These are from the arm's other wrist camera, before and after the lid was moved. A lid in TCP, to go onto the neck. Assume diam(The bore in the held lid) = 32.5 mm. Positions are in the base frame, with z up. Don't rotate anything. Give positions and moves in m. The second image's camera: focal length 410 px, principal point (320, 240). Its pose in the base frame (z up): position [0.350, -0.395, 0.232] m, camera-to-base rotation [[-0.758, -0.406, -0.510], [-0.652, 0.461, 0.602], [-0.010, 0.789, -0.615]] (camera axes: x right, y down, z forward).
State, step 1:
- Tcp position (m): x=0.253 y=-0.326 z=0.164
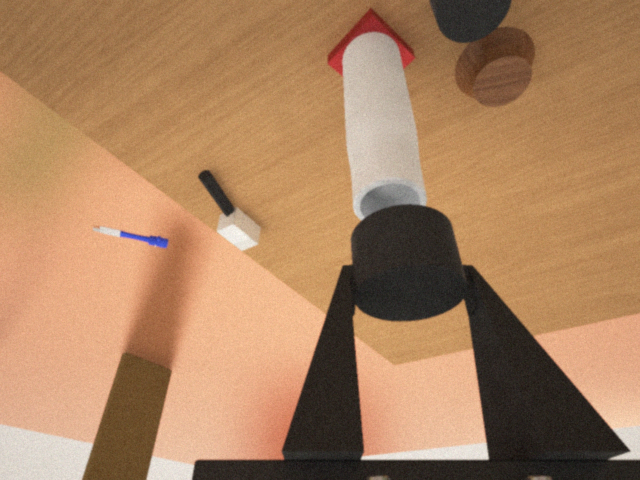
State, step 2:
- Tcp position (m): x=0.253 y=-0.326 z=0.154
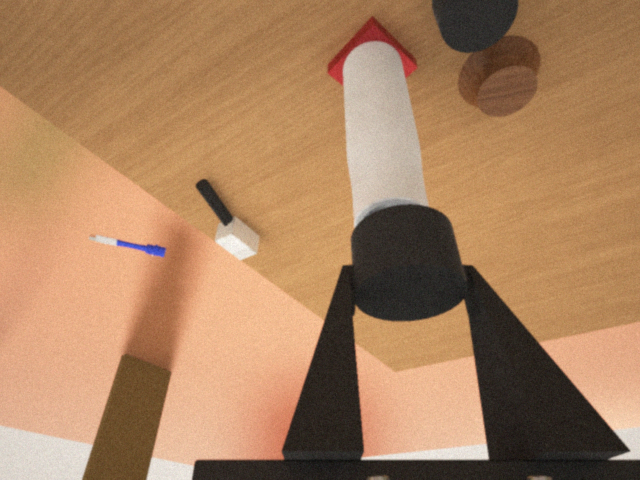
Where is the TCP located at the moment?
x=0.253 y=-0.326 z=0.154
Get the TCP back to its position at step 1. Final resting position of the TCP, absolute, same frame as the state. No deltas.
x=0.253 y=-0.326 z=0.164
